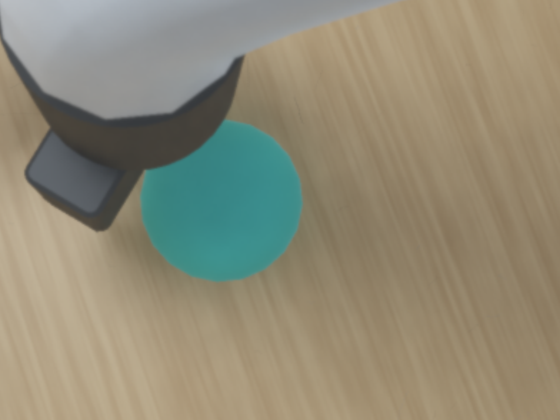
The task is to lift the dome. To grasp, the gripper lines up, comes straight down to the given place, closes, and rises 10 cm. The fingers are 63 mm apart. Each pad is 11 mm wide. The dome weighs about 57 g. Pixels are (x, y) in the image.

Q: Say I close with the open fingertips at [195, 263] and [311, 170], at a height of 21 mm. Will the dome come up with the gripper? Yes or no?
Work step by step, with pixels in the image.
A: Way in: clear.
The fingers overlap it by 13 mm from their tips.
They meet a corner or a slope.
That's too steep for friction to hold.
Answer: No
